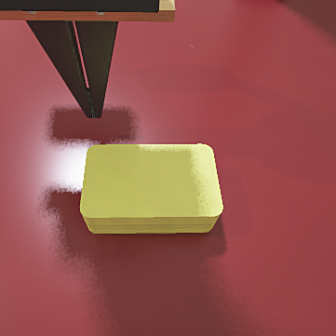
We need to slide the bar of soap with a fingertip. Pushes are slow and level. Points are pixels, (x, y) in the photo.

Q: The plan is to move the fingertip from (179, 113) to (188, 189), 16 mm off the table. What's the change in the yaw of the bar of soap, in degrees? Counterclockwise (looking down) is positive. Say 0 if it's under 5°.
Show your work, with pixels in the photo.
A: In the photo, it goes mostly down.
The center of mass is at (150, 188).
The push's line passes right of the center of mass.
Pushing down, right of the center of mass, turns it clockwise.
Answer: -28
